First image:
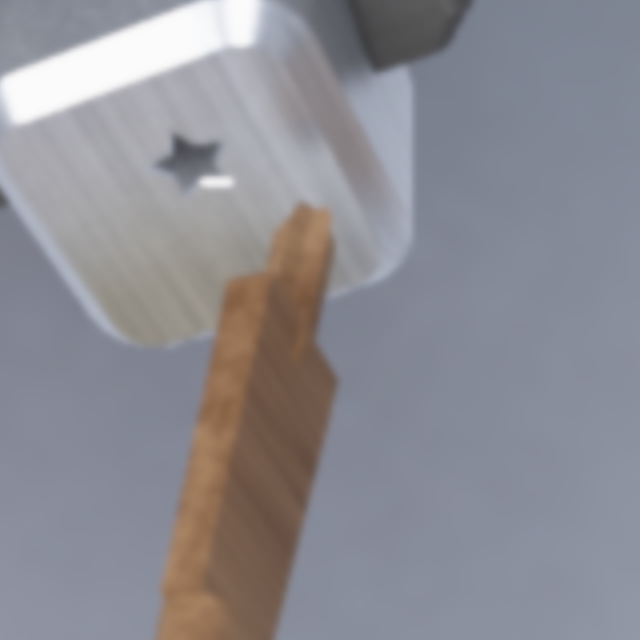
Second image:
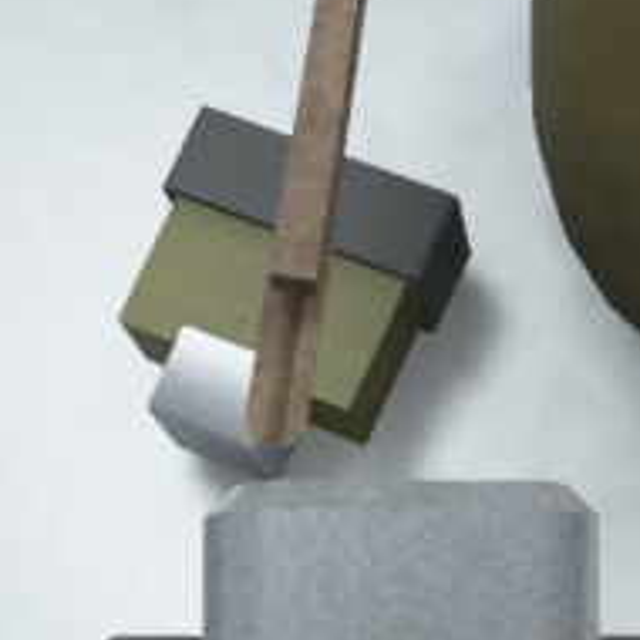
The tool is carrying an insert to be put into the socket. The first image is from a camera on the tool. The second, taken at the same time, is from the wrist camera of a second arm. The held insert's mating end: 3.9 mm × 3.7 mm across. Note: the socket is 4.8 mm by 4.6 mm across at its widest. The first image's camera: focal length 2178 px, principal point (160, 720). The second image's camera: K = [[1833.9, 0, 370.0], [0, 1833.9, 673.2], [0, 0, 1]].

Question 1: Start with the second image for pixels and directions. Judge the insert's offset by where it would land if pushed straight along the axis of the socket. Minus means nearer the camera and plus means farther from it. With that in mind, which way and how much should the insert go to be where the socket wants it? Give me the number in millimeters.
-4 mm
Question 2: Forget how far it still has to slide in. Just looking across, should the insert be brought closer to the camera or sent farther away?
closer
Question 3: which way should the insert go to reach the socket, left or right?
right
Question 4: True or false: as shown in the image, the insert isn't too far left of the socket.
False
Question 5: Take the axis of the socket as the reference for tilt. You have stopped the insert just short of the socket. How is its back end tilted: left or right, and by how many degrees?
Right, 9°
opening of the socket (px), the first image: (191, 165)
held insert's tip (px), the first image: (311, 215)
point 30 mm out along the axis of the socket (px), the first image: (159, 538)
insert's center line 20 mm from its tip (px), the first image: (251, 473)
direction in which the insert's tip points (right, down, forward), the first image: [0.20, -0.84, 0.51]
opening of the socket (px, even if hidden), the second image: (378, 497)
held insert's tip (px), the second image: (272, 443)
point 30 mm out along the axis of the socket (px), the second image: (377, 5)
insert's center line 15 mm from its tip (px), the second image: (309, 207)
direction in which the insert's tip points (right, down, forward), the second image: [-0.15, 0.99, -0.04]
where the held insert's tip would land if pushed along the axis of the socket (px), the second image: (272, 505)
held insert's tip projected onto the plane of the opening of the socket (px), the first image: (312, 173)
